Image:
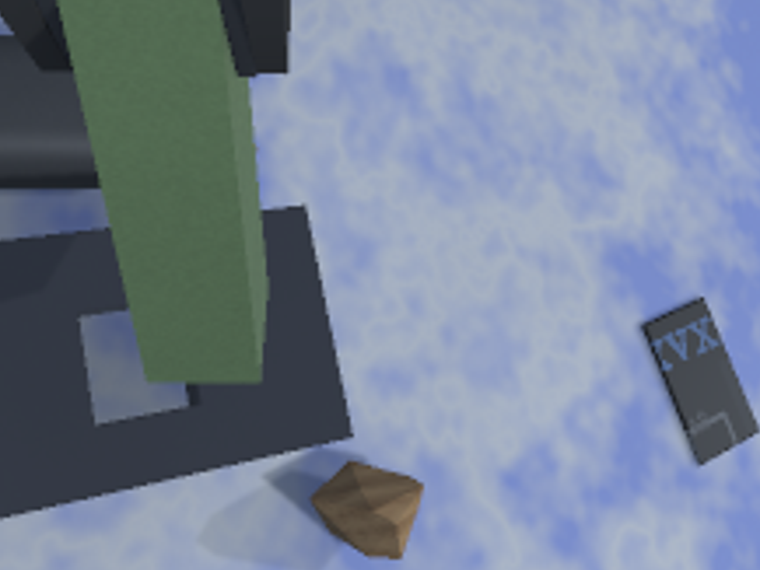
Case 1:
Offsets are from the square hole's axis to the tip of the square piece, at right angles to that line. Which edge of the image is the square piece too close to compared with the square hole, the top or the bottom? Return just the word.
bottom

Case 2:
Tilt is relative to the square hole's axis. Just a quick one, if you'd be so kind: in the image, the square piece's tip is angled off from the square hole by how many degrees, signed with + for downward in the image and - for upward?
+32°

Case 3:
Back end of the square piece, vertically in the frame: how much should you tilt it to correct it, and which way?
32°, down

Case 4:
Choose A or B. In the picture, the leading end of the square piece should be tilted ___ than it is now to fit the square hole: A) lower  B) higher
B

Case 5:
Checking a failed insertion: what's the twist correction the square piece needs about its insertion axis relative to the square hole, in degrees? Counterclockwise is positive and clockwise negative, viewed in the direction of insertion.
20°

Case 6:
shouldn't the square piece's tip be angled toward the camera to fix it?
yes
